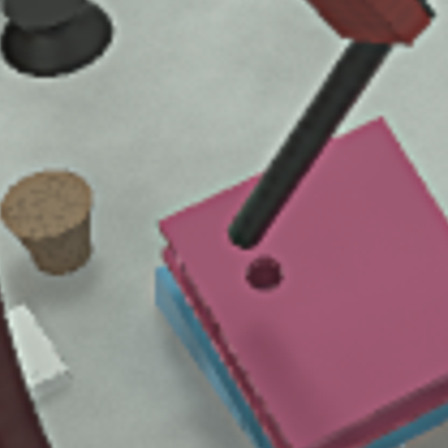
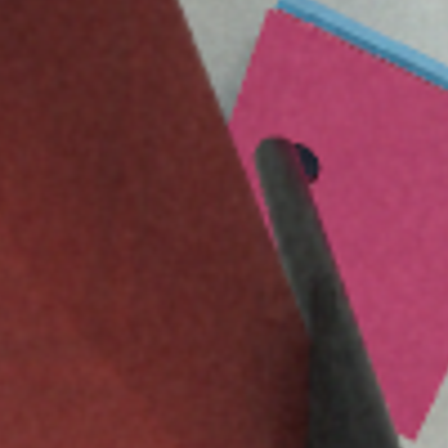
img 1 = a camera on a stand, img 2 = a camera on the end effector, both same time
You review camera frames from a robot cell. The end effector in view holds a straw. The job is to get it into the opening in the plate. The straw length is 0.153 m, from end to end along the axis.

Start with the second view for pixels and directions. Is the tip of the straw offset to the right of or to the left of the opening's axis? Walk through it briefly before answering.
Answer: Leading end at (276, 158), opening at (296, 167)
Gap along the axis ≈ 21.0 mm
Pushed straight in, it lands at (286, 145)
Its miss has a component of 9.5 px to the left
Scale that way ≈ 4.9 px/mm
Offset = 9.5 / 4.9 = 1.9 mm
Answer: Left

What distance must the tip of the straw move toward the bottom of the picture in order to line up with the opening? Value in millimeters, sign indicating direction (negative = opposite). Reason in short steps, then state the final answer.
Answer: Leading end at (276, 158), opening at (296, 167)
Gap along the axis ≈ 21.0 mm
Pushed straight in, it lands at (286, 145)
Its miss has a component of 22.2 px toward the top of the picture
Scale that way ≈ 5.21 px/mm
Offset = 22.2 / 5.21 = 4.3 mm
Answer: 4.3

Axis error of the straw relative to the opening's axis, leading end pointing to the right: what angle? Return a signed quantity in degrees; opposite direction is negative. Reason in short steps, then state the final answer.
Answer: Leading end at (276, 158)
50 mm back along its center line: (310, 271)
If it were straight, that would be at (241, 200)
The difference has a component of 63.8 px to the right
At about 6.65 px/mm, that's 63.8 / 6.65 = 9.6 mm
Its back end leans asin(9.6 / 50) = 11° that way, so its leading end points to the left
Answer: -11

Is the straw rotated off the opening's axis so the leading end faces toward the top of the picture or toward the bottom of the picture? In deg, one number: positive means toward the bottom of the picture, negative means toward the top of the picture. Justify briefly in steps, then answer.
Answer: Leading end at (276, 158)
50 mm back along its center line: (310, 271)
If it were straight, that would be at (241, 200)
The difference has a component of 73.9 px toward the bottom of the picture
At about 6.86 px/mm, that's 73.9 / 6.86 = 10.8 mm
Its back end leans asin(10.8 / 50) = 12° that way, so its leading end points toward the top of the picture
Answer: -12
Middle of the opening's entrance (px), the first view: (264, 273)
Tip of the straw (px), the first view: (244, 233)
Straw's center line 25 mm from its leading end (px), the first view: (275, 188)
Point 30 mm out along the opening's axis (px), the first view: (263, 221)
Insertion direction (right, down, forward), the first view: [-0.19, 0.45, 0.87]
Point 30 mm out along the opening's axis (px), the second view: (283, 189)
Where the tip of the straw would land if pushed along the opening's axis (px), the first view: (245, 270)

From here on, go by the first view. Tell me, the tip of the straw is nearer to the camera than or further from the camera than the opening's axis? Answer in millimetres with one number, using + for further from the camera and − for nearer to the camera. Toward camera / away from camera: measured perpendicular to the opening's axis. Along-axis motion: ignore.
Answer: 1.2
